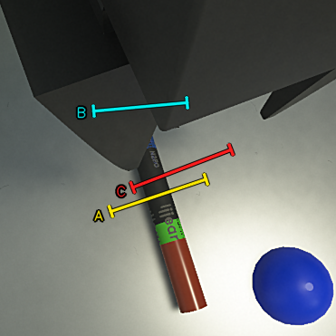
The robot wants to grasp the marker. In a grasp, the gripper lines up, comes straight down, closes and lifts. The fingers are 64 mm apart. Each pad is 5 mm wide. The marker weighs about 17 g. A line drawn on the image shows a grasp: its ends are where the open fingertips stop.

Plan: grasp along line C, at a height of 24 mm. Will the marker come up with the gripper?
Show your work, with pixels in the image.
Open fingertips: (132, 187) and (231, 149)
Way in: clear.
Between the pads: nothing. They close 7 mm short of it.
Answer: No.
